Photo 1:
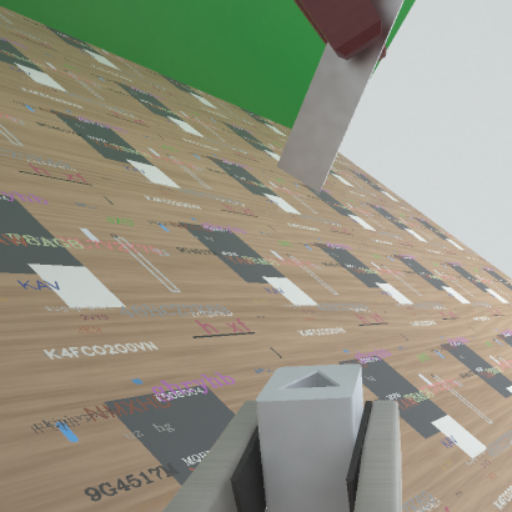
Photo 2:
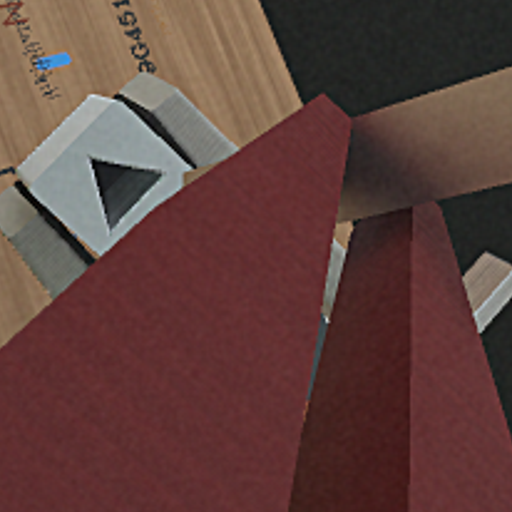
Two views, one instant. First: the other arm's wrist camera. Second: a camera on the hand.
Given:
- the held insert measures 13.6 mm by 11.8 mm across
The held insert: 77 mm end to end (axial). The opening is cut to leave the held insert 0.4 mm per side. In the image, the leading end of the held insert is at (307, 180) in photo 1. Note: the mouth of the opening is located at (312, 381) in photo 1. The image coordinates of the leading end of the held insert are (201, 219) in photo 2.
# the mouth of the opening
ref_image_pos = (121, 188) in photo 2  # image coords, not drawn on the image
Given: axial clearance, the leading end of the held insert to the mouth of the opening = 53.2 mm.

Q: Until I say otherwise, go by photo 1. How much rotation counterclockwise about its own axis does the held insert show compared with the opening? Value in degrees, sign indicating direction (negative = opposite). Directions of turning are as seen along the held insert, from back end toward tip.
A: -25
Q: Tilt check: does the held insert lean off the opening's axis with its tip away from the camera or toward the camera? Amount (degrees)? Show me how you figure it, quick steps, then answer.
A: If it were straight, the held insert would be seen about 89° from end-on
It's seen about 78° from end-on
Its back end leans 89 - 78 = 11° toward the camera, so its tip points away from the camera
=> away, 11°
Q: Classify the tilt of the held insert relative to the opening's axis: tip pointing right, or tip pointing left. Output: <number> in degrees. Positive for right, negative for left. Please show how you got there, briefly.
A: Tip at (307, 180)
30 mm back along its center line: (356, 65)
If it were straight, that would be at (297, 52)
The difference has a component of 56.7 px right
At about 4.32 px/mm, that's 56.7 / 4.32 = 13.1 mm
Its back end leans asin(13.1 / 30) = 26° that way, so its tip points left
=> -26
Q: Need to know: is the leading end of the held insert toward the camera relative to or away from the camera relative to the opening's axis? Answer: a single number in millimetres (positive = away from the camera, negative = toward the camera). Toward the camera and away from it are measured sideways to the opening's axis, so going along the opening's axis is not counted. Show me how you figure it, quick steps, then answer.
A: Tip at (307, 180), opening at (312, 381)
Gap along the axis ≈ 53.2 mm
Pushed straight in, it lands at (322, 383)
Its miss has a component of 2.9 px toward the camera
Scale that way ≈ 1.25 px/mm
Offset = 2.9 / 1.25 = 2.3 mm
=> -2.3
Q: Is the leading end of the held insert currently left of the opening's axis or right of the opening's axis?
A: right
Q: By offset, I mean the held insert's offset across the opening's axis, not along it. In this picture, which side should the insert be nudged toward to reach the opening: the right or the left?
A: It should be nudged toward the left.
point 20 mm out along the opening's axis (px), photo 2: (140, 200)
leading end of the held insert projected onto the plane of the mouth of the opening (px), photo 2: (139, 182)
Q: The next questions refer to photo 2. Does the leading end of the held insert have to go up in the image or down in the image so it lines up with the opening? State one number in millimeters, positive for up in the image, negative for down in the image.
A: -0.9
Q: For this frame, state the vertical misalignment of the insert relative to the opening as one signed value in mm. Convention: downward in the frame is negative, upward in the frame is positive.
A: +0.9 mm
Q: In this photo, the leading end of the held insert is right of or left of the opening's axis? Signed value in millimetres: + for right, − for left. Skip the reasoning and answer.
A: 3.3
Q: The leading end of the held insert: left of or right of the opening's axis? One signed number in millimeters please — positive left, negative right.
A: -3.3
